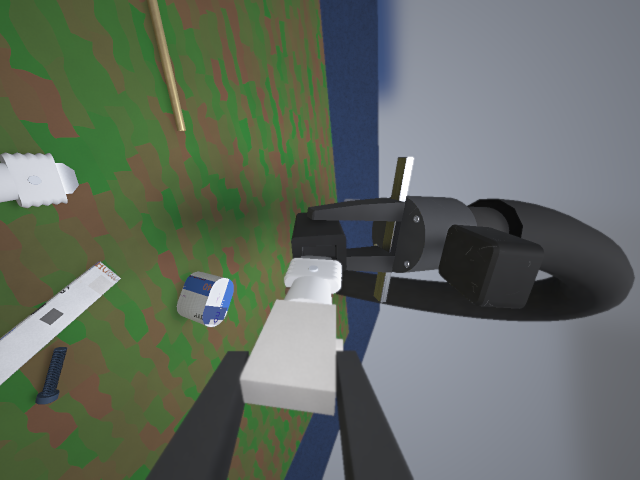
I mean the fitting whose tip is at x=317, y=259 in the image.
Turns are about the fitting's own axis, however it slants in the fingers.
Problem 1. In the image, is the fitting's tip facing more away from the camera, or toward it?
away
